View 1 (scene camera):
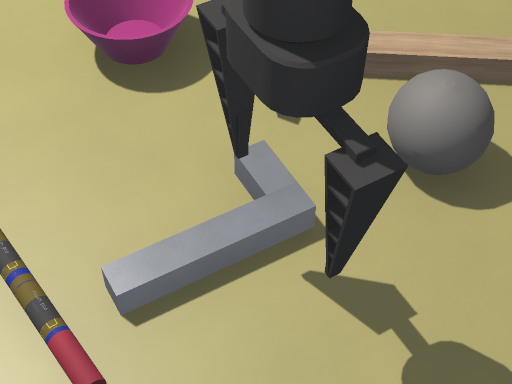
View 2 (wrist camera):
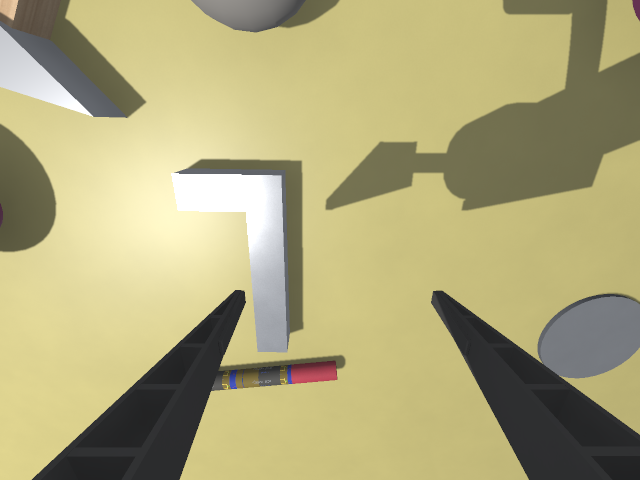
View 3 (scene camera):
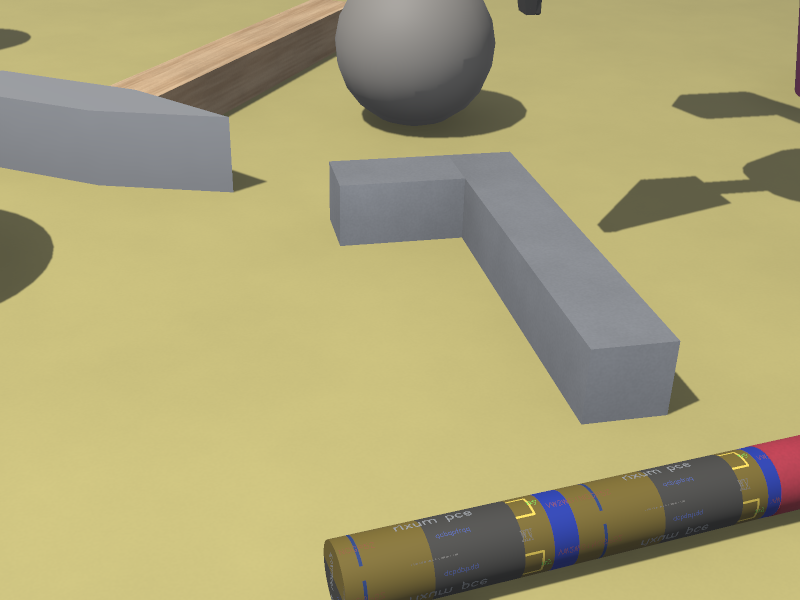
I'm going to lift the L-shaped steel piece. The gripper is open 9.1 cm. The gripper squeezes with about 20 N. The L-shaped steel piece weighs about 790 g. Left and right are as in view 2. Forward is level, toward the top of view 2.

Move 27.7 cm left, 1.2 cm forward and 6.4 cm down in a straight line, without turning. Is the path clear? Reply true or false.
false
